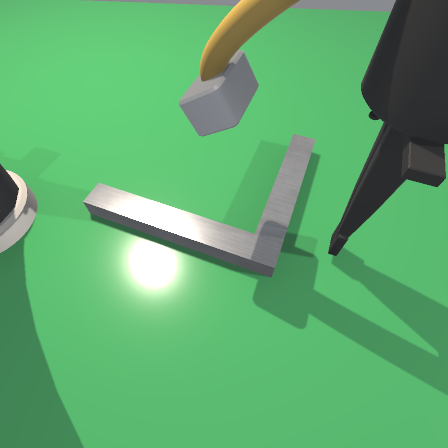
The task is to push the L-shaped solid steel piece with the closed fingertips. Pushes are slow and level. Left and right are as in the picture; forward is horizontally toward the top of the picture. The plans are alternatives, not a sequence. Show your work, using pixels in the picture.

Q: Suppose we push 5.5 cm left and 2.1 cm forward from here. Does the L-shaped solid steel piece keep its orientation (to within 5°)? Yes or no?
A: Center of mass: [229, 208]
Path: [334, 245] to [264, 223]
Looking along the push, its line passes 0.4 cm left of the center of mass.
That leaves almost no lever to turn it.
Answer: Yes

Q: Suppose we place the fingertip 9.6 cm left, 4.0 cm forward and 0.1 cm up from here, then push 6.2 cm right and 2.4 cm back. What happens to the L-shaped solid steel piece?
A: Center of mass: [229, 208]
Path: [216, 204] to [289, 227]
Looking along the push, its line passes 0.1 cm right of the center of mass.
That leaves almost no lever to turn it.
Answer: It slides along with almost no turn.
